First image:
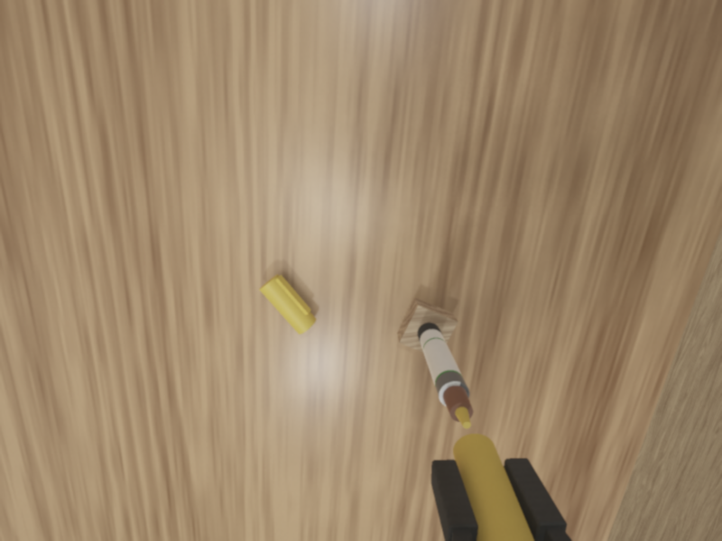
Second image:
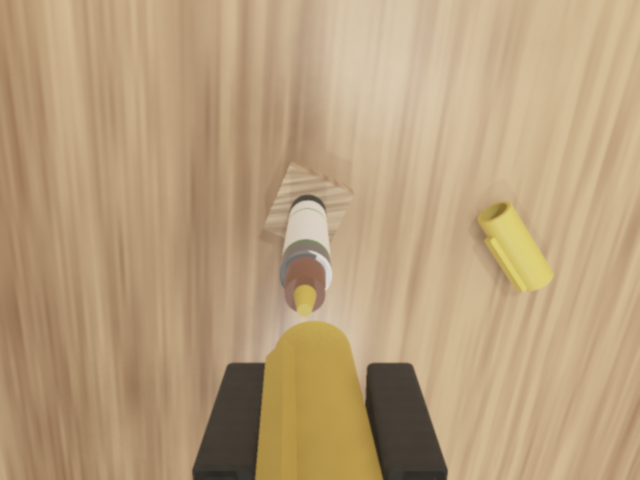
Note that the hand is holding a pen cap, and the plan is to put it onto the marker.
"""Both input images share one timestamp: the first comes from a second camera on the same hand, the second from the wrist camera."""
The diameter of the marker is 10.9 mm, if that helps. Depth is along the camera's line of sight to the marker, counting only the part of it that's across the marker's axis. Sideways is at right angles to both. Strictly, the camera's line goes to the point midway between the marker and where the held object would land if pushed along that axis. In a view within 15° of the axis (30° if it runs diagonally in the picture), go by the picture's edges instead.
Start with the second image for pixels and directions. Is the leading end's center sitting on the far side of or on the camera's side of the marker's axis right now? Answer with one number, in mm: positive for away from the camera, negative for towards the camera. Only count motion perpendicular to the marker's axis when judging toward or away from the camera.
1.6

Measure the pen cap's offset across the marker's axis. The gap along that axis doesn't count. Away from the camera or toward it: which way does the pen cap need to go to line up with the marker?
toward

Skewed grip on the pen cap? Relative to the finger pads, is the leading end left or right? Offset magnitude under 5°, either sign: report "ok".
ok

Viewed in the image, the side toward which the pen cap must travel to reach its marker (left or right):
Left

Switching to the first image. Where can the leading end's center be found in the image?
(473, 450)

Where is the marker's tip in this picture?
(466, 425)

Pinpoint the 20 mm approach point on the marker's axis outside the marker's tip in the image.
(483, 466)

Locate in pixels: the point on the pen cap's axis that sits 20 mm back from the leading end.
(491, 501)

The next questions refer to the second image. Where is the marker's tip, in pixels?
(304, 310)

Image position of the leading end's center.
(312, 354)

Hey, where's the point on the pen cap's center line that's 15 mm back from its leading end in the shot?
(317, 406)

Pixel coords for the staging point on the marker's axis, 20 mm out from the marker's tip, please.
(302, 363)

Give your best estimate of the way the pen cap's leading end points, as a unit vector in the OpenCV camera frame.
[-0.07, -0.32, 0.94]

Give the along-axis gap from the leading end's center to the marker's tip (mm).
14.5

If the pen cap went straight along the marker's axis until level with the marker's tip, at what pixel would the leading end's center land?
(312, 317)

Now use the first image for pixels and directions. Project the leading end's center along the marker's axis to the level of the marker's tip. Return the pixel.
(462, 421)
